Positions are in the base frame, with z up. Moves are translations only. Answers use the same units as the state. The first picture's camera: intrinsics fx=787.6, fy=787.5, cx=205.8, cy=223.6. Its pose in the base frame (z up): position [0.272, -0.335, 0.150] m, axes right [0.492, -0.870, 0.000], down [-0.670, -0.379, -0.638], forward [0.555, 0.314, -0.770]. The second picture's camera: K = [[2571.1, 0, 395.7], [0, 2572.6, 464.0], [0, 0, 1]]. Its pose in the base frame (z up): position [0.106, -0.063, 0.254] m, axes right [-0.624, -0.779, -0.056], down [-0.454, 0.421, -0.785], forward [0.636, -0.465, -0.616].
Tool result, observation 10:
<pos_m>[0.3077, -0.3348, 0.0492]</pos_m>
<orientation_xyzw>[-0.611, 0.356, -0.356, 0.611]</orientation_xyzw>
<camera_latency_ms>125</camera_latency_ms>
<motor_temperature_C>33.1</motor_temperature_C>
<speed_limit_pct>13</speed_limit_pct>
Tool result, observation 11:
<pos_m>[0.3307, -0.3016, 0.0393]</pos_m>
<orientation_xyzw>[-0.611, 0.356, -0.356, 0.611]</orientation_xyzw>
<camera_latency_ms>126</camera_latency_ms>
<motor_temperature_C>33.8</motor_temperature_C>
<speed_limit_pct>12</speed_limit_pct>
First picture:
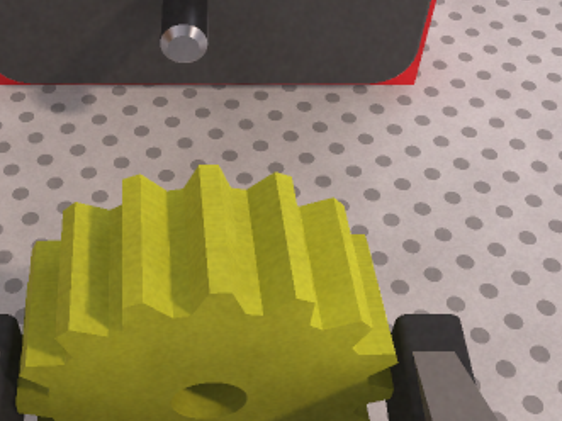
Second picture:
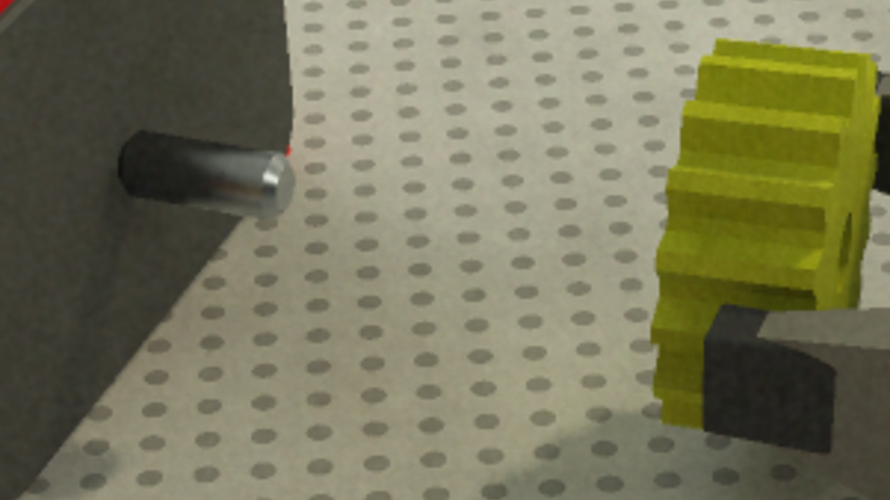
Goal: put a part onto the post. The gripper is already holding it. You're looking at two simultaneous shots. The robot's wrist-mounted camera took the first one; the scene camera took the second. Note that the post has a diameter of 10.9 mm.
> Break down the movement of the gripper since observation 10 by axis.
[0.0230, 0.0332, -0.0099]

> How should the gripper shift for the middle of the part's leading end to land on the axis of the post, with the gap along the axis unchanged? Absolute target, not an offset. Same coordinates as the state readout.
[0.3287, -0.2981, 0.0379]

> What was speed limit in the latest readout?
12%
